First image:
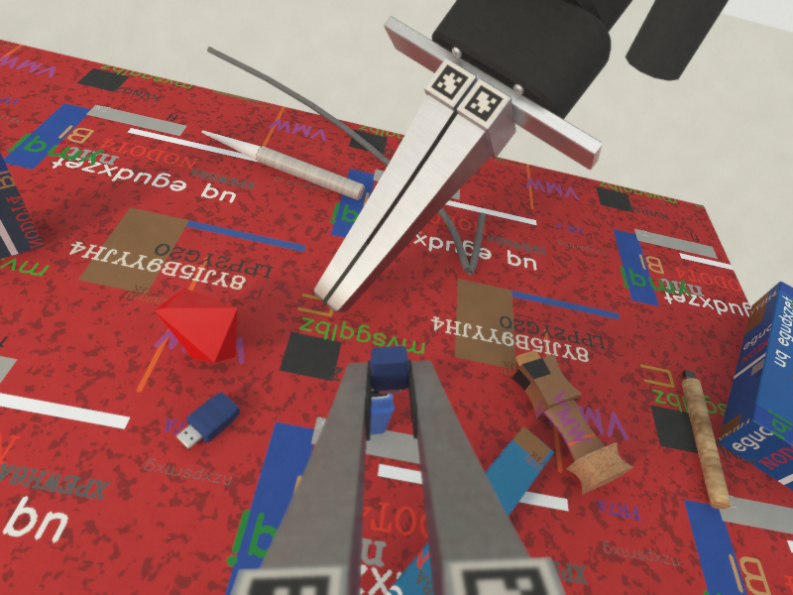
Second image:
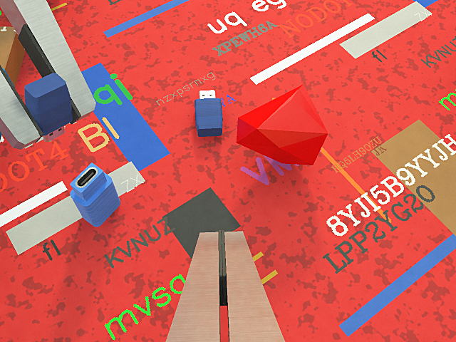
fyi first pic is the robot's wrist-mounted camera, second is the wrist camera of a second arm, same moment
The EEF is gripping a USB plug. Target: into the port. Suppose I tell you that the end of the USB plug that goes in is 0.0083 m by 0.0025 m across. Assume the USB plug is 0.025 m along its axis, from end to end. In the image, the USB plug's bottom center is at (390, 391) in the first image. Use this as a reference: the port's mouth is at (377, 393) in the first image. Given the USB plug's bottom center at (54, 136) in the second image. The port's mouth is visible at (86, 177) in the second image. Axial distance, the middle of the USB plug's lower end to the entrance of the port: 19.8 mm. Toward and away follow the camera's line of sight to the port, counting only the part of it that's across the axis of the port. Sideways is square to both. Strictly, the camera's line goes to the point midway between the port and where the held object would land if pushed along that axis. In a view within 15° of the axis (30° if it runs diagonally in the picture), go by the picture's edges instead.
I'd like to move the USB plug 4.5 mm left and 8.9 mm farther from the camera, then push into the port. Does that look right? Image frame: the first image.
Not yet. Tilt the USB plug's back end 11 deg right and 4 deg farther from the camera, pivoting on its bottom. Twist it 8 deg counterclockwise, as seen from its back end. Then make that move, and guide it straight in.
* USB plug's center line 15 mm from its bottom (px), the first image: (389, 370)
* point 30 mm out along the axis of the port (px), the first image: (390, 353)
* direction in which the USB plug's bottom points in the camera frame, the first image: [0.01, 0.64, 0.77]
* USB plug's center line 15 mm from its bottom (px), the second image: (49, 106)
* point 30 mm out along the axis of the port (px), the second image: (66, 134)
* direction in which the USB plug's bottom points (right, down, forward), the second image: [-0.16, 0.60, 0.78]
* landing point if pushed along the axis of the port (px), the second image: (68, 163)
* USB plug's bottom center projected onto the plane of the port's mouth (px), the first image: (381, 415)

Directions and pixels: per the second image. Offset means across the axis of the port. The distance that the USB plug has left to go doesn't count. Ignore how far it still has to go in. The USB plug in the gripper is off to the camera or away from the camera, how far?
Away from the camera, 9.2 mm.
